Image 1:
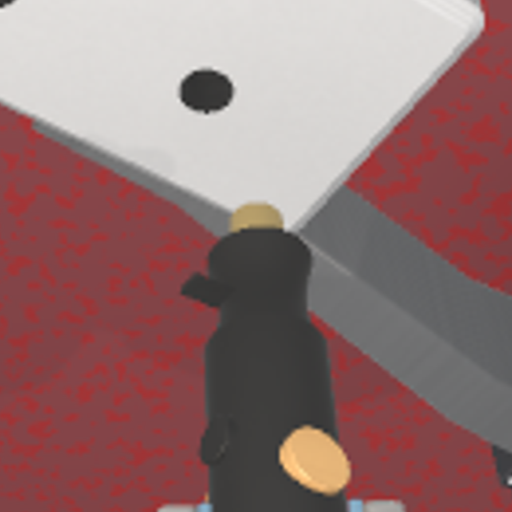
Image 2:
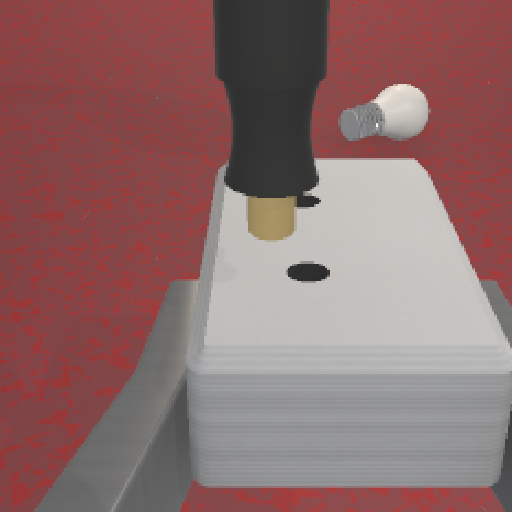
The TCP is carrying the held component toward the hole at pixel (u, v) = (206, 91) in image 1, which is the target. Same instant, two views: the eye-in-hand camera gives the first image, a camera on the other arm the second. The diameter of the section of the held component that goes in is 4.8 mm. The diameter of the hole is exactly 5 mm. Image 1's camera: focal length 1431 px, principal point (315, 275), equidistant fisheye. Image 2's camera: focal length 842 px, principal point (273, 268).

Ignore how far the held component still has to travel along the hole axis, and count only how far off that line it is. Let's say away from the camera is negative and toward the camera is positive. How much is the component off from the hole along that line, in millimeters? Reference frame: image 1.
-7.9 mm
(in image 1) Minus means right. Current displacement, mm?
-4.5 mm
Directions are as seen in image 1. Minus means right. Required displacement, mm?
4.5 mm
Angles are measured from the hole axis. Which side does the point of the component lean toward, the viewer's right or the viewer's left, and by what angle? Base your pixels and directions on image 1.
The viewer's left, 2°
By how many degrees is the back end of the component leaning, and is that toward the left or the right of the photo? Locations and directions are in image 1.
2°, toward the right.
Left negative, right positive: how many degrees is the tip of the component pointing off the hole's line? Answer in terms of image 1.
-2°
